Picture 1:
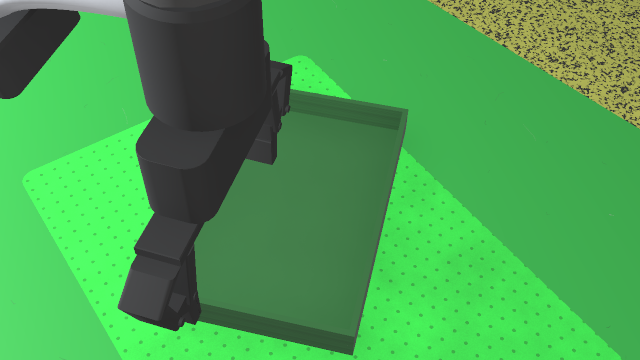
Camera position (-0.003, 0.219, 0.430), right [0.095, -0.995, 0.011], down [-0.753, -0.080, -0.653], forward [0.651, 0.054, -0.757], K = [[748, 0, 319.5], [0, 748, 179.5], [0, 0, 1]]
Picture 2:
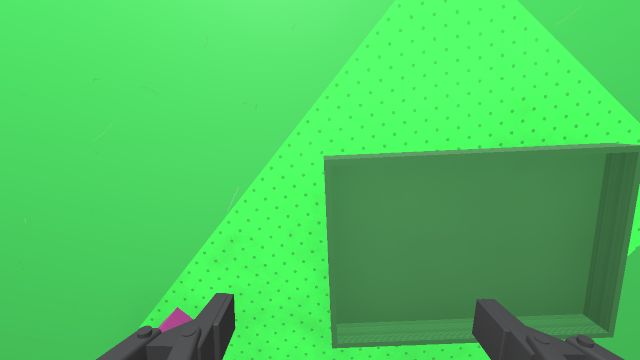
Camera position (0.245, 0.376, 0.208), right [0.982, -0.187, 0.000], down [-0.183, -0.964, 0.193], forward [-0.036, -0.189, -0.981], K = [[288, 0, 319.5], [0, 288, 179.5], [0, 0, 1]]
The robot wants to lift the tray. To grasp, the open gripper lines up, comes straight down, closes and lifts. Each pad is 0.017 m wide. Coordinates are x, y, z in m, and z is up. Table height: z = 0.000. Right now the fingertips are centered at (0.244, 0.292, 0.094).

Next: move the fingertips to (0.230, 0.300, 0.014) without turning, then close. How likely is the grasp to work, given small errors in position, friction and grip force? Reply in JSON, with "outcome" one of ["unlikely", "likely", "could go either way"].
{"outcome": "likely"}
